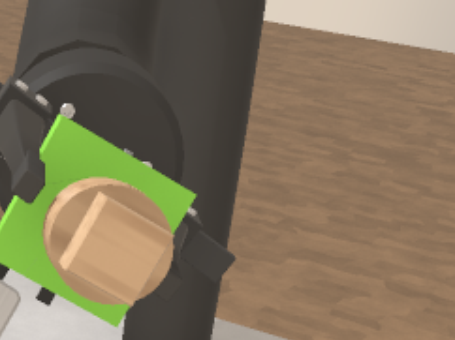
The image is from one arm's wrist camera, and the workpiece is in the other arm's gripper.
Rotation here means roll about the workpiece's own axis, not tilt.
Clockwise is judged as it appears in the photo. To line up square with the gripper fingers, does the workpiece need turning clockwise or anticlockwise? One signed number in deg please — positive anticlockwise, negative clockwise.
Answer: -5.5
